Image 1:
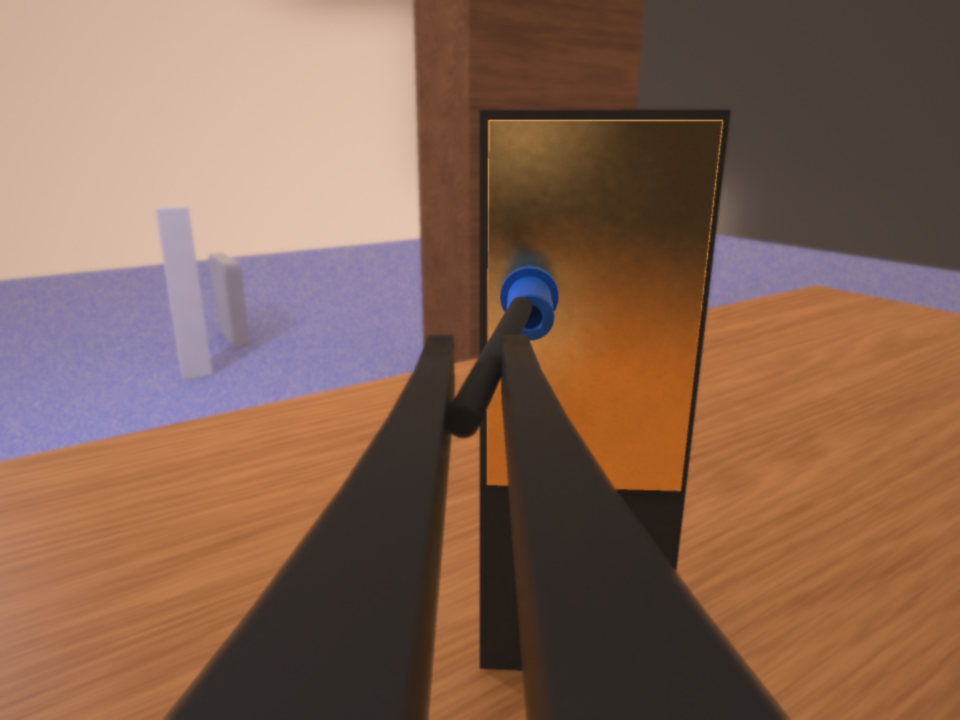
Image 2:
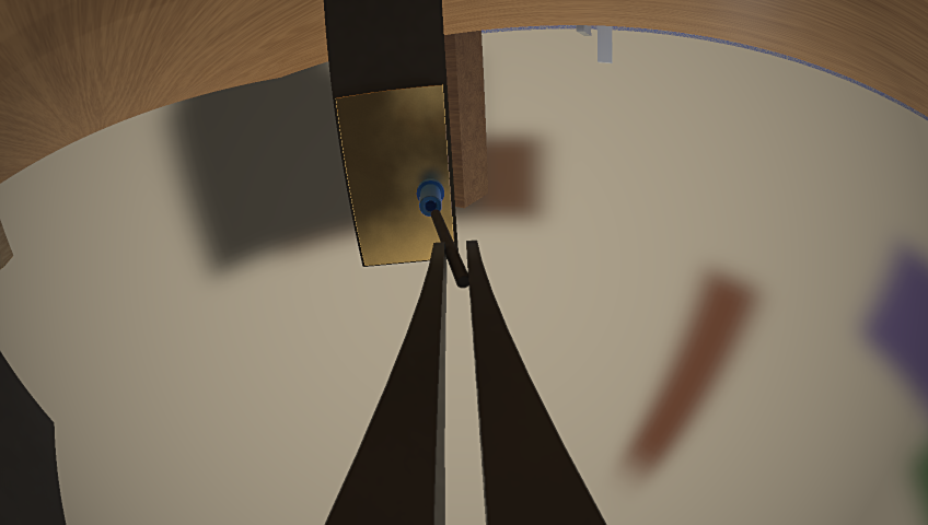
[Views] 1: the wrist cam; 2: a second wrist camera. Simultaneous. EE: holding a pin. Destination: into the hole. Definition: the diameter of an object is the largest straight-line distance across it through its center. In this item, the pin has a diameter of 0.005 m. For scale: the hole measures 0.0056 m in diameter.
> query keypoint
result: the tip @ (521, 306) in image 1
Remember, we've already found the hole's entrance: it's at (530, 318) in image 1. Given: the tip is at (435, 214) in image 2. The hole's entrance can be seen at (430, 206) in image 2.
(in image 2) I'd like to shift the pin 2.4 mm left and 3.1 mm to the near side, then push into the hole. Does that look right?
No. Tilt the pin's rear end 7 degrees left, pivoting on its tip. Then make that move, and push it straight in.
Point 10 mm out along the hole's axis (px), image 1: (530, 330)
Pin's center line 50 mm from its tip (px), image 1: (479, 387)
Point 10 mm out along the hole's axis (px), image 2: (430, 213)
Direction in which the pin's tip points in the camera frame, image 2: [-0.22, -0.48, 0.85]
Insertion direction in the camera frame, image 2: [-0.09, -0.50, 0.86]
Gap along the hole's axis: 2.5 mm
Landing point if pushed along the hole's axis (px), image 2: (435, 212)
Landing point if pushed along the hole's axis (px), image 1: (521, 304)
